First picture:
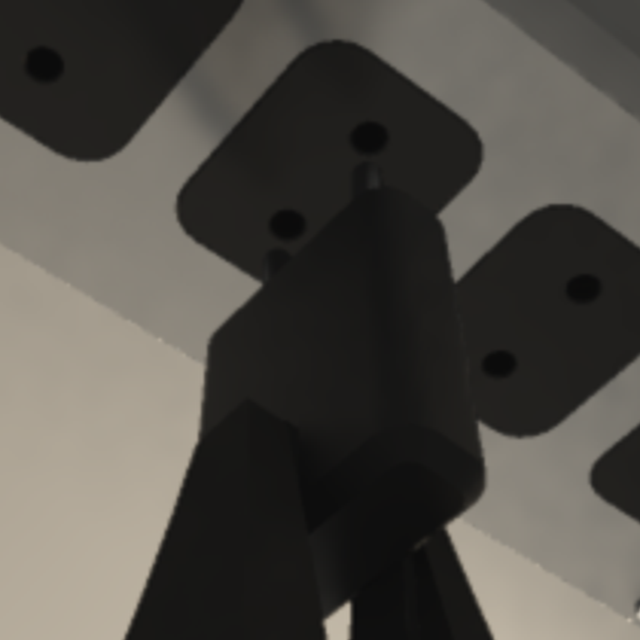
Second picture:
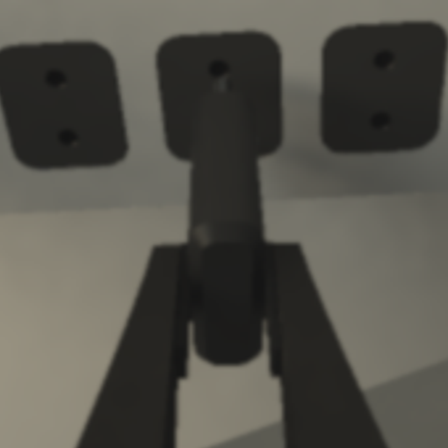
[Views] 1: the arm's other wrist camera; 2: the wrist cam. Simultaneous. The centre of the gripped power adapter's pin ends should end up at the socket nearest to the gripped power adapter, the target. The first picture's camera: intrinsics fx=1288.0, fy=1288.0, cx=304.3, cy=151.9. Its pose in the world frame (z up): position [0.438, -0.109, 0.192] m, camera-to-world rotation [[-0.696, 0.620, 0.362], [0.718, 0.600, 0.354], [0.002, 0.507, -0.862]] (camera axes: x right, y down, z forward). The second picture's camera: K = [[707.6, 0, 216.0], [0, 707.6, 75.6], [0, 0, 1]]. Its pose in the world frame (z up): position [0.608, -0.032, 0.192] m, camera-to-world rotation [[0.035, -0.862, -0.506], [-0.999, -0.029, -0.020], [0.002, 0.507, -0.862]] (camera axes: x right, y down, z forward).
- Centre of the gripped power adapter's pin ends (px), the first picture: (321, 216)
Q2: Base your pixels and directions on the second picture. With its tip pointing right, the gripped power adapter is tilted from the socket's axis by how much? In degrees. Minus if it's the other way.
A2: -0.1
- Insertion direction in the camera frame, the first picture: [0.00, -0.51, 0.86]
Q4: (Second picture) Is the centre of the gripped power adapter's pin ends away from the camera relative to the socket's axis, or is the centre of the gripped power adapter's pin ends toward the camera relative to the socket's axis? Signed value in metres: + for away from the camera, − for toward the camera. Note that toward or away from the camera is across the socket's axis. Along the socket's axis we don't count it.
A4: -0.001
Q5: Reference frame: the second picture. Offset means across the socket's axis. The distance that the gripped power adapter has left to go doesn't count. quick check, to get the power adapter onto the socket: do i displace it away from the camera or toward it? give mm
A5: away from the camera, 1 mm
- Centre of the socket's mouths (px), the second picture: (221, 100)
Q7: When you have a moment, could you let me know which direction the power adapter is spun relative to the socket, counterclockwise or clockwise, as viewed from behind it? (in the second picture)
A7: Clockwise
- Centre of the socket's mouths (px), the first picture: (327, 183)
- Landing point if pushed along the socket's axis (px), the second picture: (223, 97)
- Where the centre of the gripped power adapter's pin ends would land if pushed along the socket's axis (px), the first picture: (320, 185)
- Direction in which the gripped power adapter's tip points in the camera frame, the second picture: [0.00, -0.51, 0.86]
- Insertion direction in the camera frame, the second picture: [0.00, -0.51, 0.86]
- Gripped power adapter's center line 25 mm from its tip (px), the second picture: (224, 176)
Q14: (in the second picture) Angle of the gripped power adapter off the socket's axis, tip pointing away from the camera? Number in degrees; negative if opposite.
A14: 0.0
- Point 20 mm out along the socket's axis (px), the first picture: (330, 262)
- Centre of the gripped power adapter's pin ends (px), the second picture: (223, 115)
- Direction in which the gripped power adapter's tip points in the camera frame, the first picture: [0.00, -0.51, 0.86]
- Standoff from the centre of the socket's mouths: 0.008 m
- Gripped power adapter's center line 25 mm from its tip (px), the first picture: (324, 327)
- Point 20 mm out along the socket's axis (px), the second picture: (221, 144)
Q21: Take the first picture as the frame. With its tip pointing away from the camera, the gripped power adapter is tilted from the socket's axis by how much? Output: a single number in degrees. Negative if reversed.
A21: +0.1
